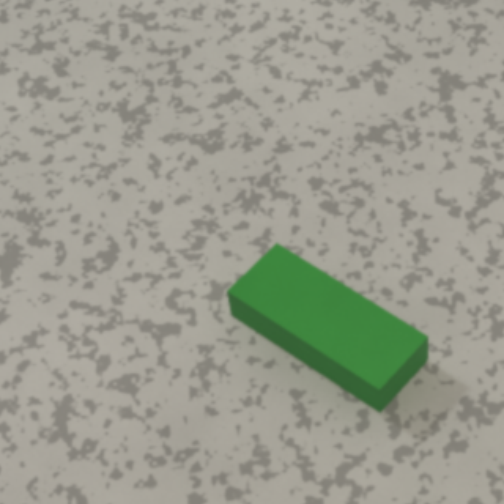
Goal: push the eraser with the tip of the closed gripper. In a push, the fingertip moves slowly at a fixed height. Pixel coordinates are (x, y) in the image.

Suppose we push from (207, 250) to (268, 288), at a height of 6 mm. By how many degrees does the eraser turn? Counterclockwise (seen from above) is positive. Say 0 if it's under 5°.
0
